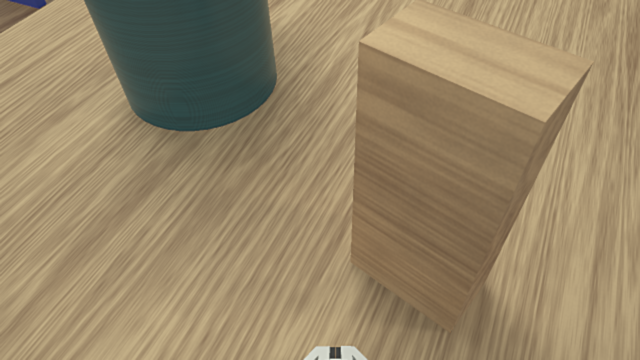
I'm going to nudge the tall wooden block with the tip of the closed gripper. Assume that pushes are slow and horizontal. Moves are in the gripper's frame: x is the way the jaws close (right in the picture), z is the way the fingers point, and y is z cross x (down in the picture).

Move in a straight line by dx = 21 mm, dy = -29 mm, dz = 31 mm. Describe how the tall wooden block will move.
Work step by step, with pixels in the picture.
The push goes from (335, 355) to (392, 236).
In the picture, it goes mostly up.
The center of mass is at (436, 191). Projected to the push's height, it's at (419, 257).
The push's line passes left of the center of mass.
Pushing up, left of the center of mass, turns it clockwise.
Answer: It slides, and turns clockwise by about 25° (seen from above).

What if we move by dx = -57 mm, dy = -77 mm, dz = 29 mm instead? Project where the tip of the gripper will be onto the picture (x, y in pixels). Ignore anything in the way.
(169, 106)
